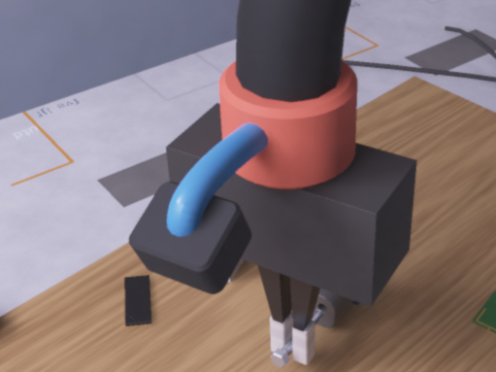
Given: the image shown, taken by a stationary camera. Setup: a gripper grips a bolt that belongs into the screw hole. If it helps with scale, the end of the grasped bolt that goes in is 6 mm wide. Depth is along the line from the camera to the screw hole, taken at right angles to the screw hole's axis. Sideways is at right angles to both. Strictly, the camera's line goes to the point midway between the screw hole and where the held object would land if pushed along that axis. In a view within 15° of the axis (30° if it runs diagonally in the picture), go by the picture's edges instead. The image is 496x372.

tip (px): (319, 313)
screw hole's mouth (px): (322, 308)
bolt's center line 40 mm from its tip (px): (281, 356)
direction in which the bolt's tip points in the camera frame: [0.56, -0.50, 0.66]
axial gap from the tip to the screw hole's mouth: 8.5 mm
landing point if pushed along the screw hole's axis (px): (327, 304)
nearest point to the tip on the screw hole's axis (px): (315, 316)
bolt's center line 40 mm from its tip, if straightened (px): (282, 356)
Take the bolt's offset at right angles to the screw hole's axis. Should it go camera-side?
No.
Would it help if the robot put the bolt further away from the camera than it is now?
Yes
